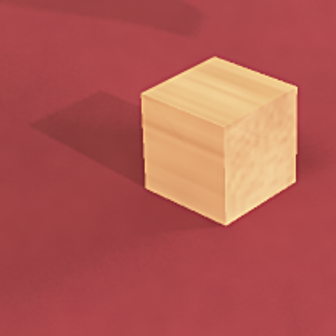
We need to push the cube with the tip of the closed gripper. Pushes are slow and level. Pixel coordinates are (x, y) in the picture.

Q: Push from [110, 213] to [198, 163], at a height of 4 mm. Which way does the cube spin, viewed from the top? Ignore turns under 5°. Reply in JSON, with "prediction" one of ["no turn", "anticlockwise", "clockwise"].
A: {"prediction": "clockwise"}
